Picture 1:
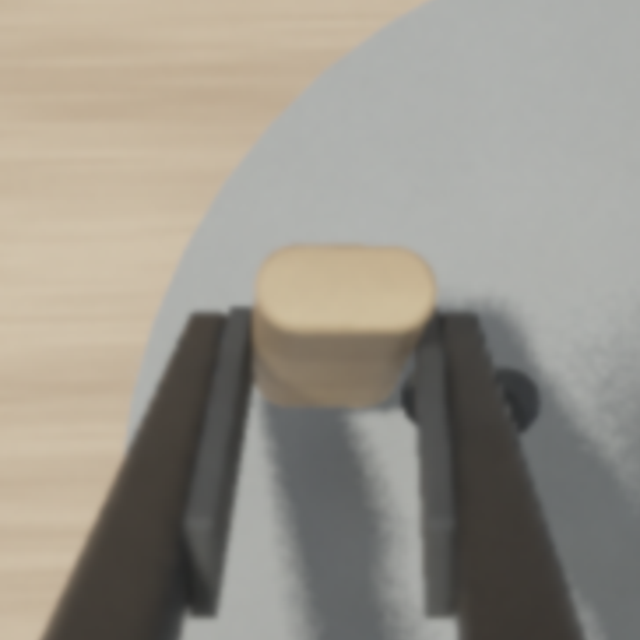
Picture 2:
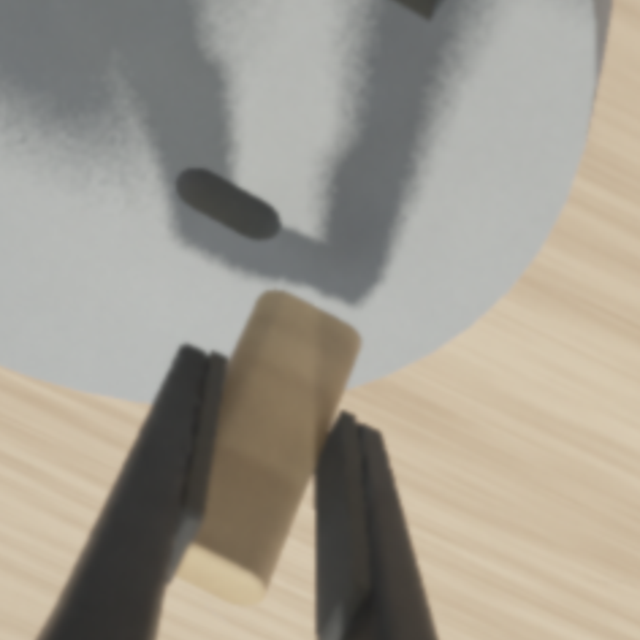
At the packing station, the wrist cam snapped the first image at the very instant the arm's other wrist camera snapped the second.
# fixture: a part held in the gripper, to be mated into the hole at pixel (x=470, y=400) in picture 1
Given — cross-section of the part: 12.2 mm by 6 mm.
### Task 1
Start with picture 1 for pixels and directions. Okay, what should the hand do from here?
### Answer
Tilt the part's back end 2.1 degrees to the left, pivoting on its leading end. Roll it 3.0 degrees clockwise, as seen from its back end. Move the part 12.9 mm to the right and 1.0 mm toward the bottom of the picture. Then push it straight in.
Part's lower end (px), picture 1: (325, 372)
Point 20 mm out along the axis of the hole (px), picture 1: (490, 365)
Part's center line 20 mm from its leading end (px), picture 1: (336, 326)
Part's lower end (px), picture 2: (309, 322)
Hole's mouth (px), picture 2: (228, 204)
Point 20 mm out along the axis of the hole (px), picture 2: (170, 333)
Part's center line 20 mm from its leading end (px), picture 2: (250, 462)
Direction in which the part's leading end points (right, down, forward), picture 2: [0.29, -0.71, 0.64]
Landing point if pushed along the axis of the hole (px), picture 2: (331, 263)
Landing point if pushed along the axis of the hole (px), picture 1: (324, 387)

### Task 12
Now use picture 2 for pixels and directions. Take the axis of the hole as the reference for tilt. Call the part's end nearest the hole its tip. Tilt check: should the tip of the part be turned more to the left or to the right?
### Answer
left

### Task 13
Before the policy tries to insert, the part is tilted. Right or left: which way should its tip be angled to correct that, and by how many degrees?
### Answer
Left, 2.2 degrees

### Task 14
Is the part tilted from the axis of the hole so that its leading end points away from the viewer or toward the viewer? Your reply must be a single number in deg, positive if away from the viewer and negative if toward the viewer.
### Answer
-0.8

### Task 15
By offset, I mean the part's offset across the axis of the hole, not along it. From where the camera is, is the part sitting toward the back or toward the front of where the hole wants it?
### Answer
back

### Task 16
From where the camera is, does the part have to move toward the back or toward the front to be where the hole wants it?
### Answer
front
